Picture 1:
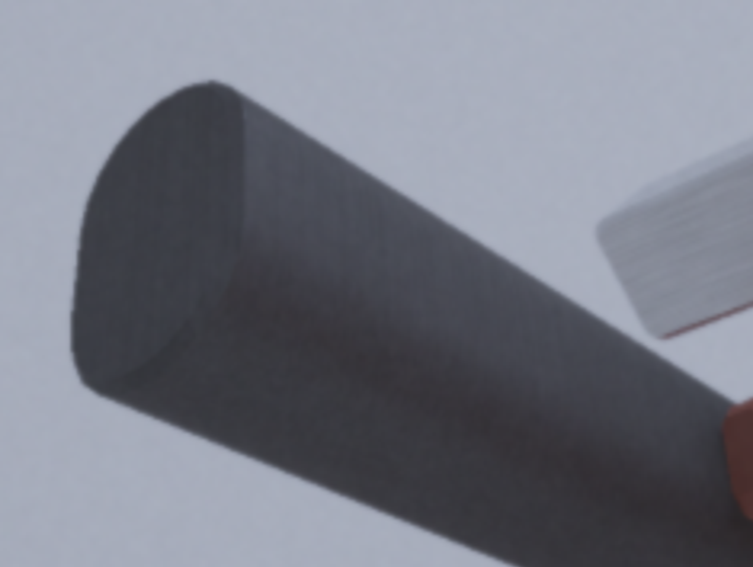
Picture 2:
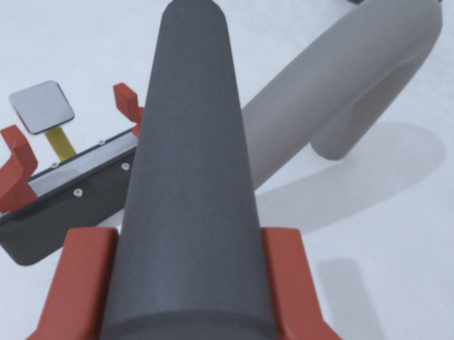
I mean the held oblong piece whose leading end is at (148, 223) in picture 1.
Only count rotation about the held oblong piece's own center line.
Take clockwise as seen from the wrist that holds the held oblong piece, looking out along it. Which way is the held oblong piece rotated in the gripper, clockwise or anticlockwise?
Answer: clockwise
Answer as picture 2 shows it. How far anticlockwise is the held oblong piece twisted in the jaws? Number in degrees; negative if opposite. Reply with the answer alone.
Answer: -6
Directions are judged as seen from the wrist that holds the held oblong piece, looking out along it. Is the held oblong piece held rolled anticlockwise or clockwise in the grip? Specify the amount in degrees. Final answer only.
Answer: clockwise, 6°
